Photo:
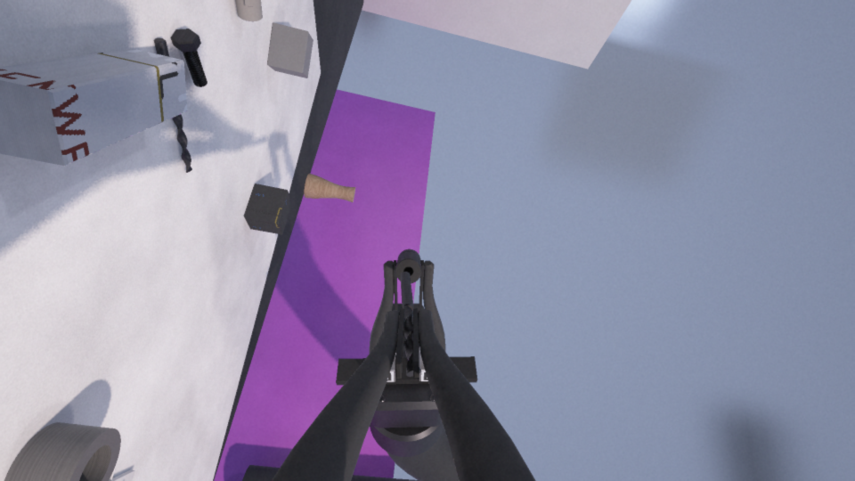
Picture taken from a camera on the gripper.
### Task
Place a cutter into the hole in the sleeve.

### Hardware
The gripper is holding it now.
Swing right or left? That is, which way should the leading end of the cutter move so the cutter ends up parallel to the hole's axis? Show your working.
Leading end at (405, 275)
50 mm back along its center line: (411, 346)
If it were straight, that would be at (401, 317)
The difference has a component of 9.9 px right
At about 3.41 px/mm, that's 9.9 / 3.41 = 2.9 mm
Its rear end leans asin(2.9 / 50) = 3° that way, so its leading end points left
Answer: Right
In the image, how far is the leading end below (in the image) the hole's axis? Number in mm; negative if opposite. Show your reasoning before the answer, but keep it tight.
Leading end at (405, 275), hole at (408, 271)
Gap along the axis ≈ 9.5 mm
Pushed straight in, it lands at (405, 270)
Its miss has a component of 1.1 px up in the image
Scale that way ≈ 2.23 px/mm
Offset = 1.1 / 2.23 = 0.5 mm
Answer: -0.5
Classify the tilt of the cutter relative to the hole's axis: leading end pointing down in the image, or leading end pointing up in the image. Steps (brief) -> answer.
Leading end at (405, 275)
50 mm back along its center line: (411, 346)
If it were straight, that would be at (401, 317)
The difference has a component of 29.6 px down in the image
At about 3.24 px/mm, that's 29.6 / 3.24 = 9.1 mm
Its rear end leans asin(9.1 / 50) = 10° that way, so its leading end points up in the image
Answer: Up
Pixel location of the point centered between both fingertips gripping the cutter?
(409, 314)
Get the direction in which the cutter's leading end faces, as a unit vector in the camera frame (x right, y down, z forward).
[-0.09, -0.34, 0.94]
